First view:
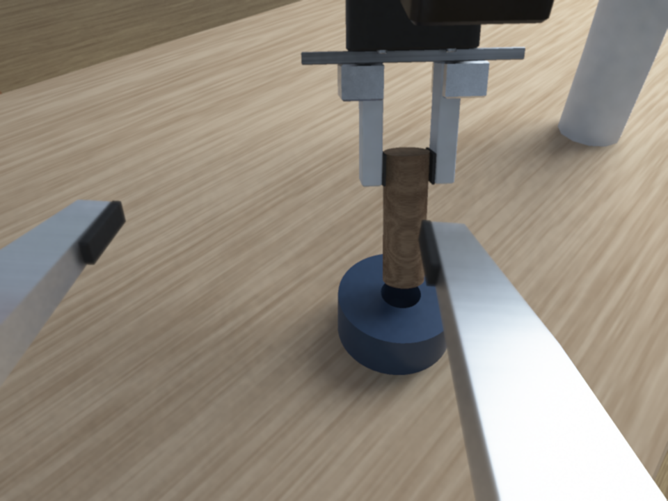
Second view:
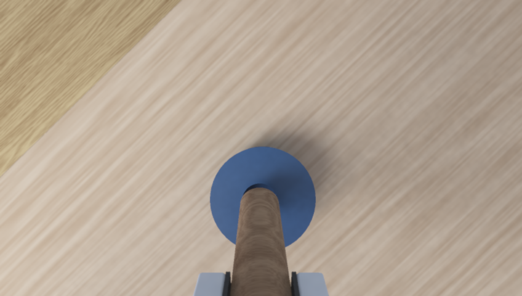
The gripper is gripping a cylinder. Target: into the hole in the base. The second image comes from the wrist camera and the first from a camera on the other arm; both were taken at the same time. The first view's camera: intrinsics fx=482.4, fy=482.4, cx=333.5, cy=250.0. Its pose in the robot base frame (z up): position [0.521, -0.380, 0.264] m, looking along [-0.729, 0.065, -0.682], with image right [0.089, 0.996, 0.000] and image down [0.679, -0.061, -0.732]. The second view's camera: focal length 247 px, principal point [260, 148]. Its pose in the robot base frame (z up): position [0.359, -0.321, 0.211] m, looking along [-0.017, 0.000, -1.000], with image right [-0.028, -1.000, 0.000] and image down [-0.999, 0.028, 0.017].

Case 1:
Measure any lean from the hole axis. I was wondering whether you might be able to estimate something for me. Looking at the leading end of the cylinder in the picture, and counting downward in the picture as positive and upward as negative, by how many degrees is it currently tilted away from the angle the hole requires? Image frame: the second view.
-20.0°
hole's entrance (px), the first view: [400, 292]
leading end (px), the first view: [403, 278]
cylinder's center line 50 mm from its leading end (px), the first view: [405, 201]
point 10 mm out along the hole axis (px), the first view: [402, 282]
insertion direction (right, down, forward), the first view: [0.00, 0.73, 0.68]
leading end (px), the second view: [259, 204]
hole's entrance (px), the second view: [259, 201]
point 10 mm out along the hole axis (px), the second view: [259, 204]
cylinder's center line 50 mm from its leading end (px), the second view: [260, 264]
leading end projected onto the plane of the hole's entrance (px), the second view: [259, 199]
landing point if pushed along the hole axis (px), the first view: [401, 294]
